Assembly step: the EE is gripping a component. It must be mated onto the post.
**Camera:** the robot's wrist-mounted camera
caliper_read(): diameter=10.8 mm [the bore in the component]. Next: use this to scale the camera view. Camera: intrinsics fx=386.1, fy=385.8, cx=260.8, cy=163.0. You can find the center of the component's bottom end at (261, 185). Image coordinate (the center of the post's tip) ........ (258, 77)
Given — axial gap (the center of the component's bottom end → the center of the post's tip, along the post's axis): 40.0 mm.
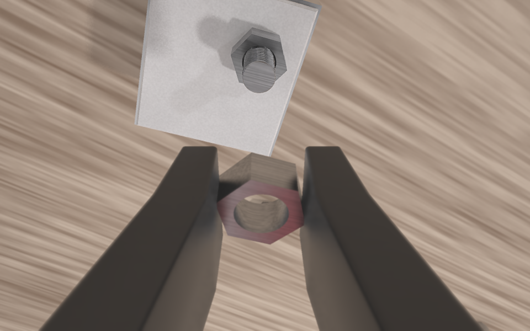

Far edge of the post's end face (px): (258, 93)
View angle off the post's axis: 20°
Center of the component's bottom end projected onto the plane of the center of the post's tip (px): (261, 106)
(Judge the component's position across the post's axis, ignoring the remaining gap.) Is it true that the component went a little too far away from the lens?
Yes
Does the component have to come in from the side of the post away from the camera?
Yes
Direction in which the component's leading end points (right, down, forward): [0.00, -0.63, 0.78]
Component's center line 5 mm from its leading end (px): (261, 202)
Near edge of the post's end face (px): (259, 61)
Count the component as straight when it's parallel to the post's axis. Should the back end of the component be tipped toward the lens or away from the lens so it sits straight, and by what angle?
Toward the lens, 6°
